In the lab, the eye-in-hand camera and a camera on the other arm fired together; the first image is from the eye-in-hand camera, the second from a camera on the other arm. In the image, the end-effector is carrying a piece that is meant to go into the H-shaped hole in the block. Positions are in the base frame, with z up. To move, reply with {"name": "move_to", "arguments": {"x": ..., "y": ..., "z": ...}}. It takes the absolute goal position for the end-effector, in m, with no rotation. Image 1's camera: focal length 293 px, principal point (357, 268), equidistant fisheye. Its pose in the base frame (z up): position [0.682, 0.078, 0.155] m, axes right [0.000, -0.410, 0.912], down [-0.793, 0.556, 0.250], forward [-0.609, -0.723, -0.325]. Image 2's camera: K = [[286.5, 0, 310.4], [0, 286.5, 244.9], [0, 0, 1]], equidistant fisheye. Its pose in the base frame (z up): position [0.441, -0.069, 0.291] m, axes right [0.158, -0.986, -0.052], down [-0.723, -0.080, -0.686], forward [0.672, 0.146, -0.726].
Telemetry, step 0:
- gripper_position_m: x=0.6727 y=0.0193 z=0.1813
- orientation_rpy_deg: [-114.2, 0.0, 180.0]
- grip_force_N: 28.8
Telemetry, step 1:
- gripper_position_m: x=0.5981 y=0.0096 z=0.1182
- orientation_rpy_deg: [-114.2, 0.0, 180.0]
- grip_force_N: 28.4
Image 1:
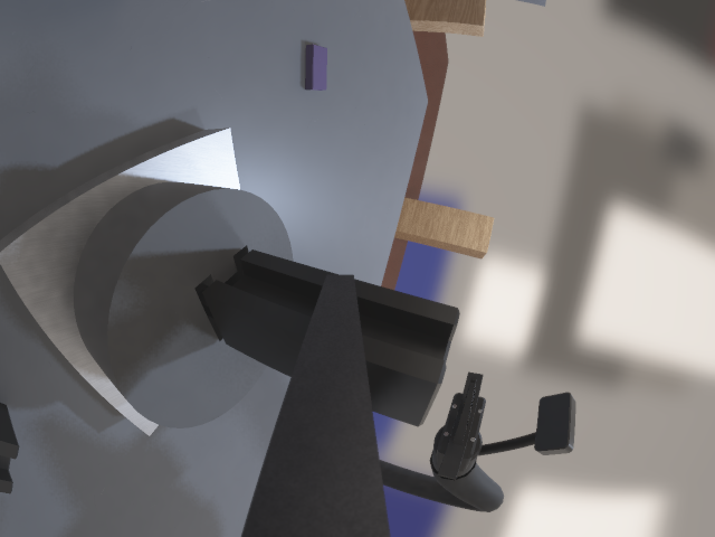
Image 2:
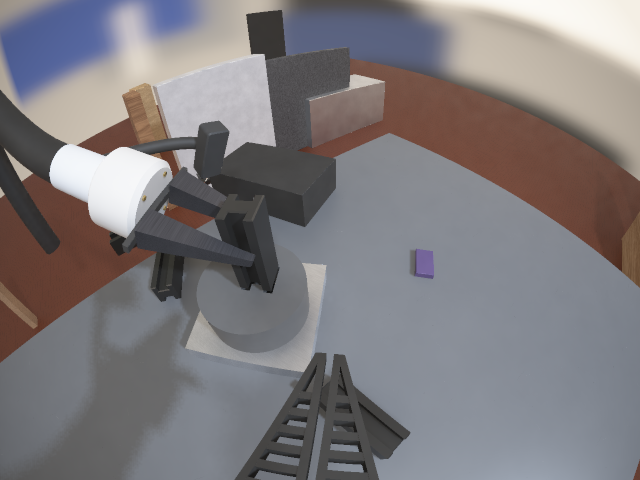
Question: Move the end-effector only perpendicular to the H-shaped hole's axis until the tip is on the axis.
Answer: {"name": "move_to", "arguments": {"x": 0.5987, "y": 0.0096, "z": 0.1182}}
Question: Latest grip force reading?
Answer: 28.4 N
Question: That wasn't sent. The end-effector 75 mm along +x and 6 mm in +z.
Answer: {"name": "move_to", "arguments": {"x": 0.6731, "y": 0.0096, "z": 0.1242}}
